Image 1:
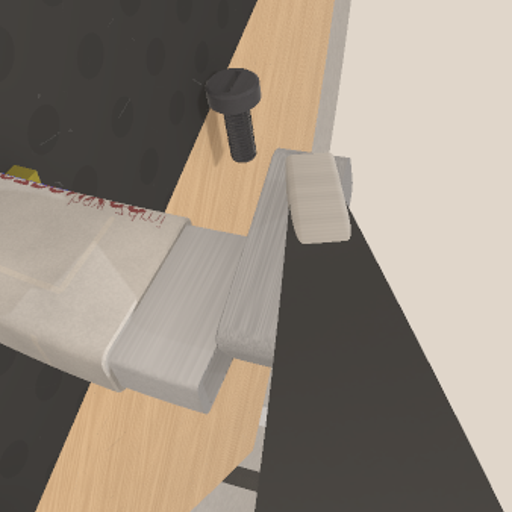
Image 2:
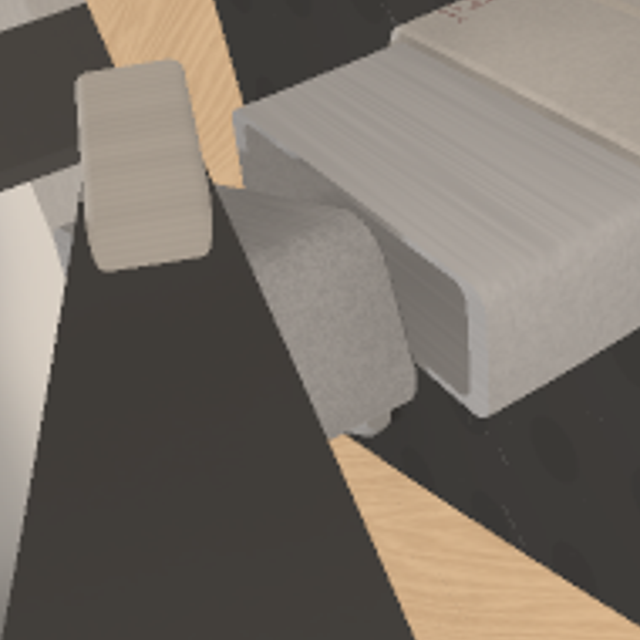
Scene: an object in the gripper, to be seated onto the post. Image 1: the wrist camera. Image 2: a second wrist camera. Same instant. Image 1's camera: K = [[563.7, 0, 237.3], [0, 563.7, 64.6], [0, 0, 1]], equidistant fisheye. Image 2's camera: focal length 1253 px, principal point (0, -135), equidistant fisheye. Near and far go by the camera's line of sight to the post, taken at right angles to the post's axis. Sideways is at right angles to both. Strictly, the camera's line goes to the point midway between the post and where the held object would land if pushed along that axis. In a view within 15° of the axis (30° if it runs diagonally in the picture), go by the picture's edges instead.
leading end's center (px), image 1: (255, 251)
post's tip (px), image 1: (238, 323)
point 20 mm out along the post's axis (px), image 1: (317, 340)
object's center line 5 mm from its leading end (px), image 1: (274, 255)
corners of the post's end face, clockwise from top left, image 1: (266, 236), (270, 271), (207, 417), (196, 389)
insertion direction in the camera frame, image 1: [-0.93, -0.08, 0.35]
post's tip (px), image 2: (346, 249)
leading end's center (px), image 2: (285, 276)
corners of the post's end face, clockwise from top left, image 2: (229, 103), (485, 295), (489, 427), (248, 215)
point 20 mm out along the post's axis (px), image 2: (167, 327)
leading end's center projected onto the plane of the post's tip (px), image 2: (288, 275)
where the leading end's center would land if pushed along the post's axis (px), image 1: (253, 251)
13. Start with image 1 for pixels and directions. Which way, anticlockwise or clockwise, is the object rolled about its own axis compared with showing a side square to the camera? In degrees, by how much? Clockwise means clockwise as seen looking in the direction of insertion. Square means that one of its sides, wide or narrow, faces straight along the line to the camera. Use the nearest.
clockwise, 18°
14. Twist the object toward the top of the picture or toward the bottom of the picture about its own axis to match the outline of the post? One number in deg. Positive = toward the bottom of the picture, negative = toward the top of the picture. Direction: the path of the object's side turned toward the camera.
-20
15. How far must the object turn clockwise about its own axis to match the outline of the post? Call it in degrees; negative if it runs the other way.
20
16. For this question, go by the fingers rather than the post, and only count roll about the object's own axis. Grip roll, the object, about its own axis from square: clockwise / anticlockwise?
anticlockwise
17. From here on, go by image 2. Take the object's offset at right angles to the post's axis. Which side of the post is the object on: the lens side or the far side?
the far side
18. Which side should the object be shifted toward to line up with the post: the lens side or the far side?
the lens side
